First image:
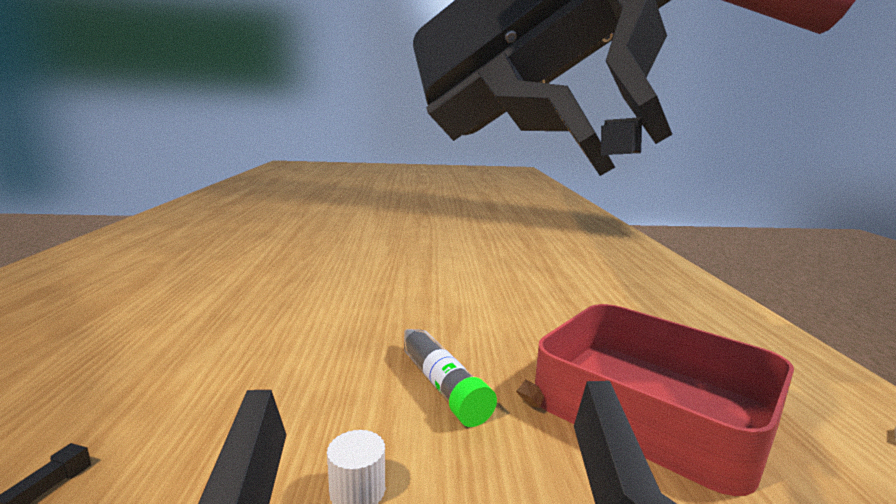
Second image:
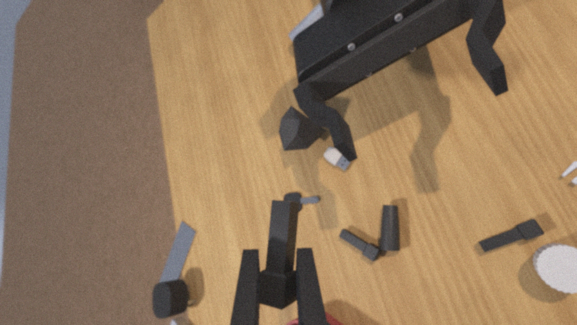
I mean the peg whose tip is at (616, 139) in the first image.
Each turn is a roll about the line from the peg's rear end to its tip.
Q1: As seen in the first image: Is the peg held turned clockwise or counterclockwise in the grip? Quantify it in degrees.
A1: clockwise, 29 deg
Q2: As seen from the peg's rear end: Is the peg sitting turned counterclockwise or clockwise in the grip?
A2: counterclockwise
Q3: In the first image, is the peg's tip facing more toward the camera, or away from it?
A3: toward
